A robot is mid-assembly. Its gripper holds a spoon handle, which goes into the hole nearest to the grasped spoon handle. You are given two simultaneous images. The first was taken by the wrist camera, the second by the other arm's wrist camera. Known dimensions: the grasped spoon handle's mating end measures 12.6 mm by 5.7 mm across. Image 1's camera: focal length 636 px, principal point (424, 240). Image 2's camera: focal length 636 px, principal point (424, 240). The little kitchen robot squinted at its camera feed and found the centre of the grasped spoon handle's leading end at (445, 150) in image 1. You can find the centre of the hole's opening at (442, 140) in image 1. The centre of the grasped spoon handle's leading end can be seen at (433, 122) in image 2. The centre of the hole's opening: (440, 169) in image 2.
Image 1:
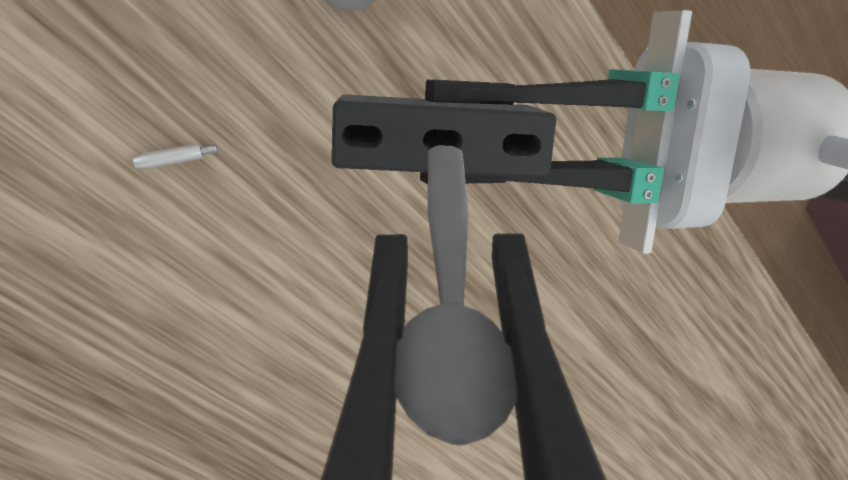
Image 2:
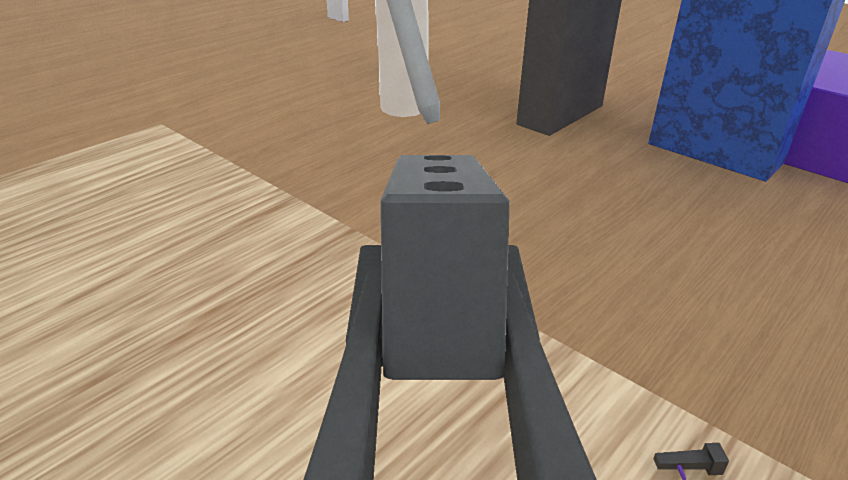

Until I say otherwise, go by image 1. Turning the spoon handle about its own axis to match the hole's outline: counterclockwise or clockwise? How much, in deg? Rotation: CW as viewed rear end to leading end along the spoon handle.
1° clockwise
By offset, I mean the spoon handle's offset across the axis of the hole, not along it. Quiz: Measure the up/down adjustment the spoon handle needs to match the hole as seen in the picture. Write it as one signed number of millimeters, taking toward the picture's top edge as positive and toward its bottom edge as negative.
+1.8 mm
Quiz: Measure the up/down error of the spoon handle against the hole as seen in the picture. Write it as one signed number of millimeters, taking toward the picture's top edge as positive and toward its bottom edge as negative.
-1.8 mm
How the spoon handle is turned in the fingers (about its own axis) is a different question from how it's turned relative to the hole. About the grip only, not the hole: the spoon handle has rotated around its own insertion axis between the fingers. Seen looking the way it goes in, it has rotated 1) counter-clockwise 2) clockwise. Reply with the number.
2
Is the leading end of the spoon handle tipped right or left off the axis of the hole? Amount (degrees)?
4° right
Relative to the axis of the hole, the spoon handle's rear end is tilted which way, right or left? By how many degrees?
4° left
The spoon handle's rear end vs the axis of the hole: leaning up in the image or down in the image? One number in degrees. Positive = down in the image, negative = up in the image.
+16
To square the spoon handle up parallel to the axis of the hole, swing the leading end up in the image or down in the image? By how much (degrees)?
16° down
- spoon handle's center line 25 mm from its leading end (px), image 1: (446, 181)
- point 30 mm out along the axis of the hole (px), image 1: (451, 152)
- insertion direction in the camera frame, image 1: [-0.07, -0.28, 0.96]
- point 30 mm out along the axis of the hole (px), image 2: (440, 48)
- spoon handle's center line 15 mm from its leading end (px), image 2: (416, 64)
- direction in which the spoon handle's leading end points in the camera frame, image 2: [0.28, 0.95, 0.16]
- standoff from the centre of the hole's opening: 12.0 mm
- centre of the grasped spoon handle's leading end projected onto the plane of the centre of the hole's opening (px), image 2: (433, 169)
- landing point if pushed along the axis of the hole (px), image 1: (442, 145)
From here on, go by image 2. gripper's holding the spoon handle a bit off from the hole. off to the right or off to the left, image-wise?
to the left
